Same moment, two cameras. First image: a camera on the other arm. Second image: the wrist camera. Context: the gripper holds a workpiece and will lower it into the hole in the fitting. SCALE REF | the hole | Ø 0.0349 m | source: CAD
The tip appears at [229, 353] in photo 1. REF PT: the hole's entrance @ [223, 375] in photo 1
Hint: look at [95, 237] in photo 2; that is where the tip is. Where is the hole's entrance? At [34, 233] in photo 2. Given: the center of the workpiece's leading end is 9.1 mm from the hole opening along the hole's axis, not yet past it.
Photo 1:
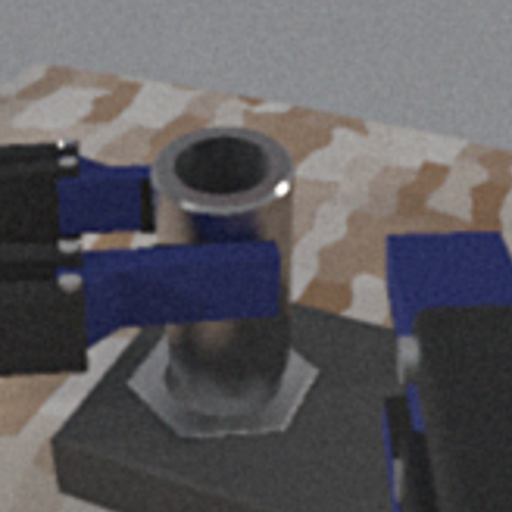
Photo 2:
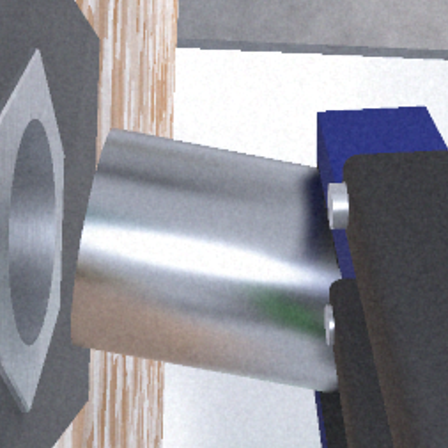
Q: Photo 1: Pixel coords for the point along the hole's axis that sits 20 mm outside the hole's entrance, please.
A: [223, 321]
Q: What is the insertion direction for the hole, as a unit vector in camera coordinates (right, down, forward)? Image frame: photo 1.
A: [-0.04, 0.76, 0.65]
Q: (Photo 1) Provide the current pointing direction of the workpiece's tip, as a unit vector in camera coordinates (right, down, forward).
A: [-0.01, 0.66, 0.75]
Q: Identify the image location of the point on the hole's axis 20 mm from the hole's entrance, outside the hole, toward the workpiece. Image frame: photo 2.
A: [163, 238]
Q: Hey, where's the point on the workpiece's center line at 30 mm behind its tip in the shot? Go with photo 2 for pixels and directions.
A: [281, 272]
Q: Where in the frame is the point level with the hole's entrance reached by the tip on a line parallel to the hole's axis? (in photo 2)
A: [37, 234]
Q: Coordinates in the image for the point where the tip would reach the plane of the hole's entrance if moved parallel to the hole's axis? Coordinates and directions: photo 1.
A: [229, 378]
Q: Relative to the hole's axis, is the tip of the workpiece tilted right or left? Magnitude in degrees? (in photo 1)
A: Right, 2.1 degrees
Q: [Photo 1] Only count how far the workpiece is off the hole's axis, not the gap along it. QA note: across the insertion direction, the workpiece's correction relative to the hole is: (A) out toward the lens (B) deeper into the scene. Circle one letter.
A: B
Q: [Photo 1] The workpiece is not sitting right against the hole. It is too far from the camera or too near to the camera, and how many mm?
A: Too near to the camera, by 1.0 mm.
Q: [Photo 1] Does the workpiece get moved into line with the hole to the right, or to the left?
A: left
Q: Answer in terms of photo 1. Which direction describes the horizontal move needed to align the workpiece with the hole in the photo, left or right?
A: Left
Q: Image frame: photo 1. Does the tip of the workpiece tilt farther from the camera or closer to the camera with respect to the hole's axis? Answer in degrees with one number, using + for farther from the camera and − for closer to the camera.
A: 8.2
